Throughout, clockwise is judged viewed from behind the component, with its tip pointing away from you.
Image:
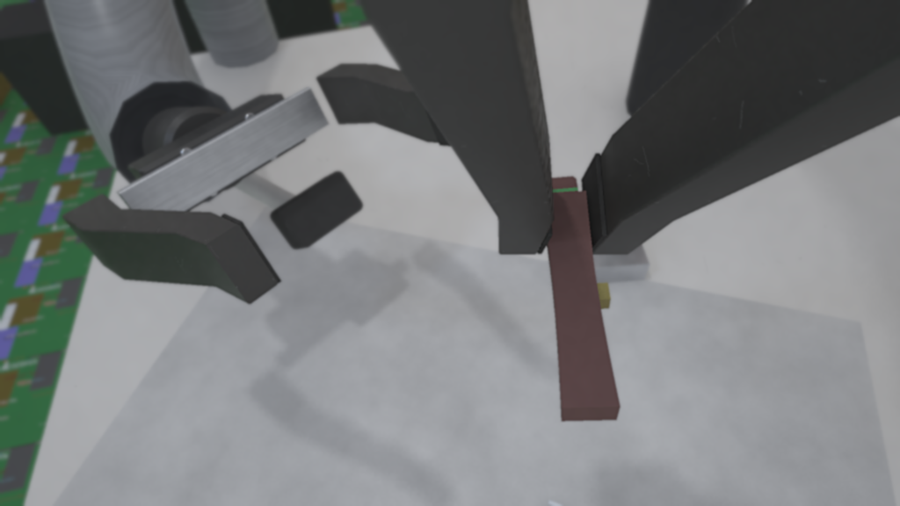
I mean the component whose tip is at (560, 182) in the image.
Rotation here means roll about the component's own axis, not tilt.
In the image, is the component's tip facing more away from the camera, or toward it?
Away
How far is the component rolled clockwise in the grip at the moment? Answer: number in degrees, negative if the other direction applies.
-8.9
